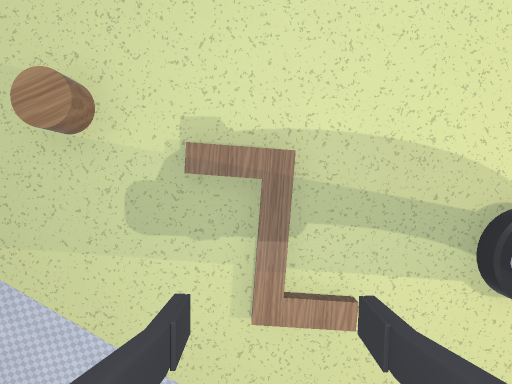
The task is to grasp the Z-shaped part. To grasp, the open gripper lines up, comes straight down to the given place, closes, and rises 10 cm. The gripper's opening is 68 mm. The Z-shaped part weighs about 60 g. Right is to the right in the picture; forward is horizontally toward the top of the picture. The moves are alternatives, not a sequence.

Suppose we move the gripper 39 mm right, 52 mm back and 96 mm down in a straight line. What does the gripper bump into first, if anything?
Nothing

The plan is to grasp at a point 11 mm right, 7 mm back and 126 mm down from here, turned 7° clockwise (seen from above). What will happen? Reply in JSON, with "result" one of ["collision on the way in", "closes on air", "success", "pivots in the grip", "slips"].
{"result": "success"}

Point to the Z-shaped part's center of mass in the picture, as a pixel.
[272, 237]

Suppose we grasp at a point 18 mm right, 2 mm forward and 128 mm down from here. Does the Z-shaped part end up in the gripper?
Yes.

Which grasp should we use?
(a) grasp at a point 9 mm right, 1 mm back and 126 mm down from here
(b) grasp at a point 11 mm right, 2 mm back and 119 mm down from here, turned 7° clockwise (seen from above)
(a)

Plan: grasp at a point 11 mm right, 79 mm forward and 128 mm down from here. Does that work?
No

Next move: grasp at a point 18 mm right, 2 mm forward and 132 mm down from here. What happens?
It's held firmly, and lifts cleanly.
